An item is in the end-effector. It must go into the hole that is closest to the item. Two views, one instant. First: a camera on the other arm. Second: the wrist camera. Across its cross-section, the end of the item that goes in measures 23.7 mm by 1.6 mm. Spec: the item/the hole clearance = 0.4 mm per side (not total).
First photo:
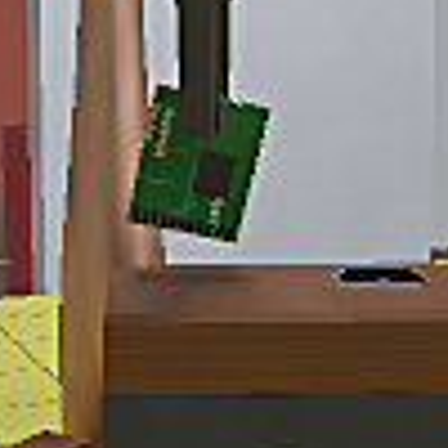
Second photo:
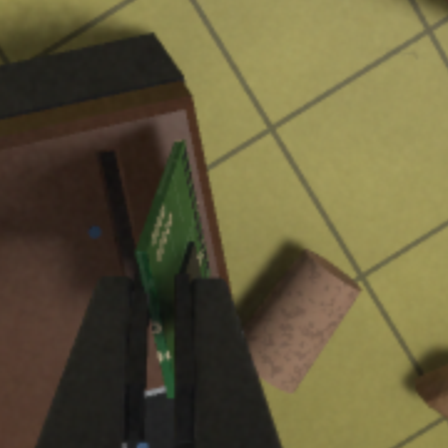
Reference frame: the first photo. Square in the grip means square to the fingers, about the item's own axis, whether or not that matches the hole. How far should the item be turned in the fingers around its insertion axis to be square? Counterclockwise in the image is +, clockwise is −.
-11°
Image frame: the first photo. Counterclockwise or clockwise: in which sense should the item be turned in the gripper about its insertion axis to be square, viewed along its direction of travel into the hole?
Clockwise
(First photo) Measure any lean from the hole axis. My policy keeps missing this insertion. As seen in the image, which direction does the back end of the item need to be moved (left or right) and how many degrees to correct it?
Left, 12 degrees
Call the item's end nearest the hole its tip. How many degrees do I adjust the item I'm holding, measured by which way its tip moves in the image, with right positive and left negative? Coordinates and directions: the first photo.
12°
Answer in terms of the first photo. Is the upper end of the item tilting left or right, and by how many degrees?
Right, 12 degrees
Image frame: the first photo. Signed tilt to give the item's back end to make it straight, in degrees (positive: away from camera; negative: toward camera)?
+19°
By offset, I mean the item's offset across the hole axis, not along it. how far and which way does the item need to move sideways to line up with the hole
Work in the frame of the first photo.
3.0 mm right
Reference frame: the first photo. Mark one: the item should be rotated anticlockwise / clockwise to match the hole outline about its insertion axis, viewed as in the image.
anticlockwise
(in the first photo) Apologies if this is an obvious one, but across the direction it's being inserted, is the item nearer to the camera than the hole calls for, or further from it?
further
